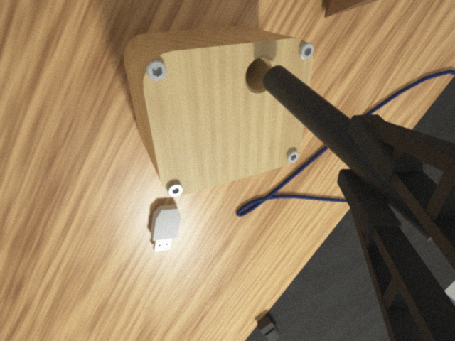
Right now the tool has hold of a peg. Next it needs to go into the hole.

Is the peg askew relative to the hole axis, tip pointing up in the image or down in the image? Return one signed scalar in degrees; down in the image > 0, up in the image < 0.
-10
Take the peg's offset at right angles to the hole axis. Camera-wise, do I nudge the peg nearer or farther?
nearer
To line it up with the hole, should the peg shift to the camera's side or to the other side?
the camera's side
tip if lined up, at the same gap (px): x=270, y=79
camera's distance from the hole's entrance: 12.4 cm
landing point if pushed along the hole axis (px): x=264, y=74
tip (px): x=274, y=78
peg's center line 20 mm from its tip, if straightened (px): x=306, y=93
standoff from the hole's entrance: 7.5 mm
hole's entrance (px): x=260, y=74
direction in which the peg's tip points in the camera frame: [-0.42, -0.66, 0.62]
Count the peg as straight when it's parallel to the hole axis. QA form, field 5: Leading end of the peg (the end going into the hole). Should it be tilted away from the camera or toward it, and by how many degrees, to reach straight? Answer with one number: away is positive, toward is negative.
6°
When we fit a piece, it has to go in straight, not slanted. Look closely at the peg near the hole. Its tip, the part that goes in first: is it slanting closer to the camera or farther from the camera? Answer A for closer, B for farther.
A
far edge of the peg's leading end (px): x=283, y=82
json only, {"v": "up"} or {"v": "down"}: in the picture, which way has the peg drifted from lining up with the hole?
{"v": "up"}
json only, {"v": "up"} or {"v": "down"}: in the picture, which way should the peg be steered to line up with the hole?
{"v": "down"}
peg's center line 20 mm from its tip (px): x=304, y=104
